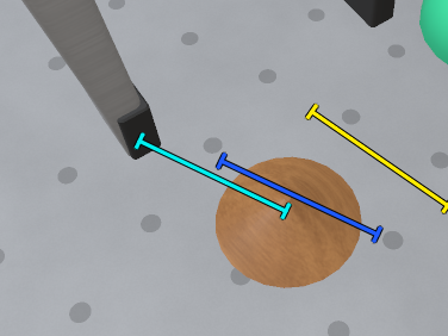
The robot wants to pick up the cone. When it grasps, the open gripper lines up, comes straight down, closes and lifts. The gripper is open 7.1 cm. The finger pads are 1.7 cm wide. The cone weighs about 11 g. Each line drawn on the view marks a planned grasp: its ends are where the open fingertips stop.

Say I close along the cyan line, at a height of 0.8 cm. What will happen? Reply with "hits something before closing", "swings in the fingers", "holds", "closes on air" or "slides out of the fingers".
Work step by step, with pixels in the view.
Open fingertips: (139, 141) and (285, 211)
Way in: a finger hits the cone at (288, 196).
Answer: hits something before closing
